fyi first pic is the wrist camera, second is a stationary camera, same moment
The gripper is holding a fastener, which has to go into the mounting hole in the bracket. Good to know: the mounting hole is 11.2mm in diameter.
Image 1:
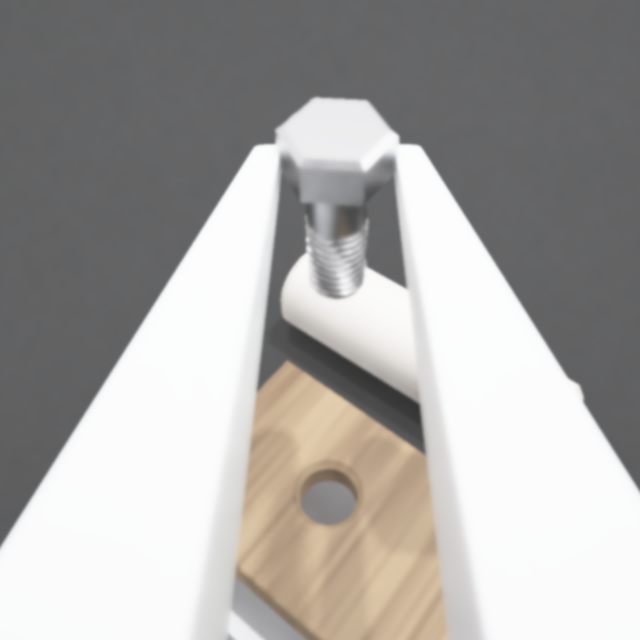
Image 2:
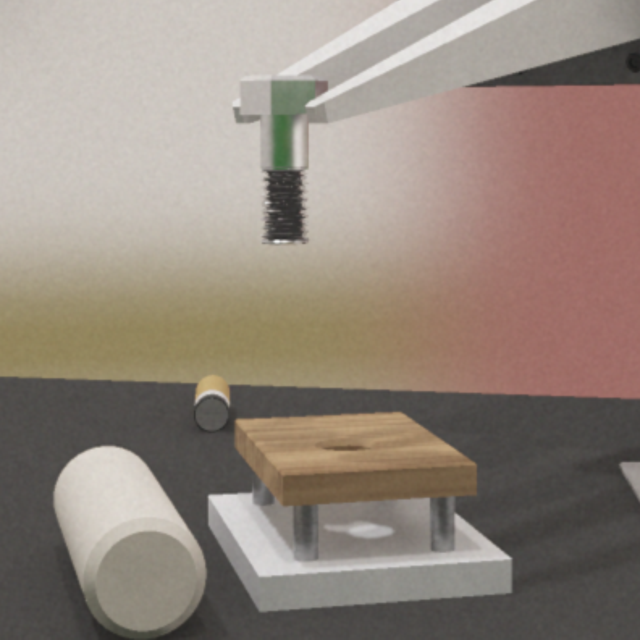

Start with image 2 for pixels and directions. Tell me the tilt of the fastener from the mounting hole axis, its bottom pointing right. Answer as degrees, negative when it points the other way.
0
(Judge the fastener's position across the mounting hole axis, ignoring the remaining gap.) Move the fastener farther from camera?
Yes
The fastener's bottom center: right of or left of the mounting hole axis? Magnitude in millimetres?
12.5 mm left
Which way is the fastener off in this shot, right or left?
It's off to the left.
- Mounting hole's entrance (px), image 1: [328, 493]
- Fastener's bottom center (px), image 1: [336, 278]
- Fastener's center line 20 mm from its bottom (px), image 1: [336, 195]
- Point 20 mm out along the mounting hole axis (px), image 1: [327, 439]
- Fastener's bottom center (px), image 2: [284, 243]
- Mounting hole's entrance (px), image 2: [347, 444]
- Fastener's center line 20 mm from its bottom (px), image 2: [284, 143]
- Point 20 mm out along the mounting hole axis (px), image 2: [346, 348]
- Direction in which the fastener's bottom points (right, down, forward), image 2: [0.00, 1.00, 0.02]
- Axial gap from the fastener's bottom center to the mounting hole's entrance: 42.9 mm
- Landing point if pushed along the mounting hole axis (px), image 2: [285, 456]
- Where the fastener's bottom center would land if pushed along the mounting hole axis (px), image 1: [337, 412]
